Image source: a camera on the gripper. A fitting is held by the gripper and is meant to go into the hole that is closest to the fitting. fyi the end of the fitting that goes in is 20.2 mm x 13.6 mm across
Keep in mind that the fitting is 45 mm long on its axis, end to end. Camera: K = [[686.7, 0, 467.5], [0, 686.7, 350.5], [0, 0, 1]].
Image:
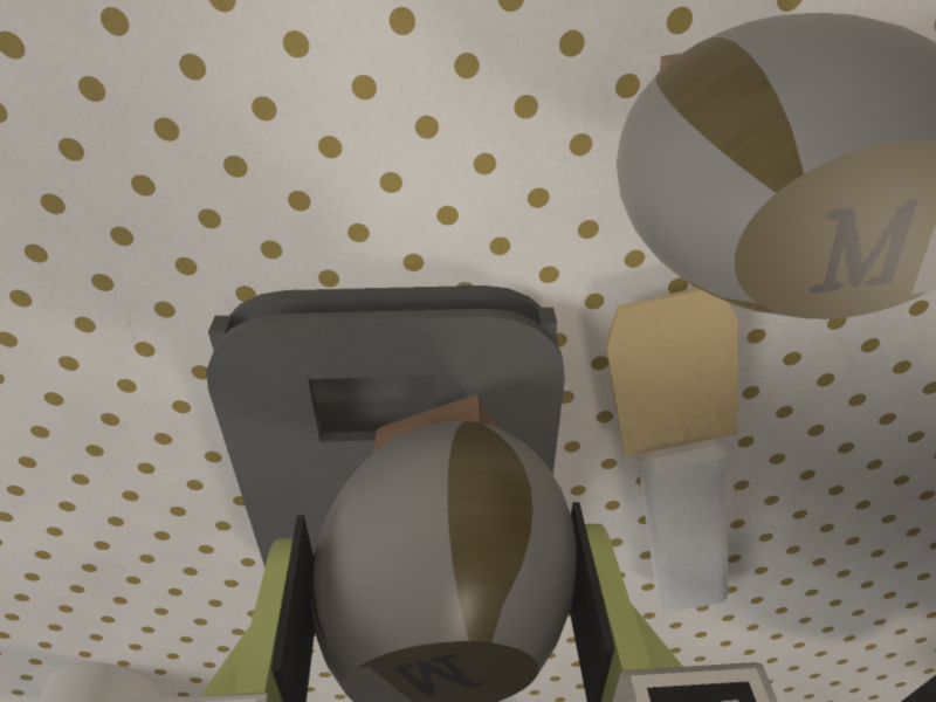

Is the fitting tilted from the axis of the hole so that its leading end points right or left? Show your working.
Leading end at [443, 433]
30 mm back along its center line: [441, 580]
If it were straight, that would be at [447, 577]
The difference has a component of 5.5 px left
At about 6.63 px/mm, that's 5.5 / 6.63 = 0.8 mm
Its tail end leans asin(0.8 / 30) = 2° that way, so its leading end points right
Final answer: right
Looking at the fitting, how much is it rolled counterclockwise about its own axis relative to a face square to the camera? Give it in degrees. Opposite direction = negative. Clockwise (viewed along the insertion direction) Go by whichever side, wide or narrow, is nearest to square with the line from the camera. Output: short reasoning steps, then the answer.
Across its leading end, its midline runs from [397, 448] to [490, 417]
Square to the camera, that would run from [390, 432] to [495, 433]
So it's rolled about 27° counterclockwise
Final answer: +27
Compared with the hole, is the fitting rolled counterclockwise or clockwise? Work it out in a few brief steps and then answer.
Across its leading end, its midline runs from [397, 448] to [490, 417]
Matched to the hole, that would run from [390, 433] to [495, 432]
So it's rolled about 25° counterclockwise
Final answer: counterclockwise
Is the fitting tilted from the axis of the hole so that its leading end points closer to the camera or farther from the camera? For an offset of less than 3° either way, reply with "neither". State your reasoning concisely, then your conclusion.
If it were straight, the fitting would be seen about 46° from end-on
It's seen about 48° from end-on
Its tail end leans 48 - 46 = 2° farther from the camera, so its leading end points closer to the camera
Final answer: neither
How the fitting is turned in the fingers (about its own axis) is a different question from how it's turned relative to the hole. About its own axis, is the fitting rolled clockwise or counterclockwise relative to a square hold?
counterclockwise
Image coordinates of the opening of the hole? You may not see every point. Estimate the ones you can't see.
[375, 409]
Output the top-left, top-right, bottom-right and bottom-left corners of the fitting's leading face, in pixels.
[380, 427], [476, 394], [504, 439], [413, 468]
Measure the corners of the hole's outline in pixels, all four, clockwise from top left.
[307, 379], [434, 375], [437, 438], [319, 442]
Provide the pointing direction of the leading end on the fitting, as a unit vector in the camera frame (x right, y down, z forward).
[-0.02, -0.65, 0.76]
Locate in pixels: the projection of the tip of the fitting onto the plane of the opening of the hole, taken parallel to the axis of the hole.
[442, 410]
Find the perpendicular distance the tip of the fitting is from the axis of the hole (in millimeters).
12.8
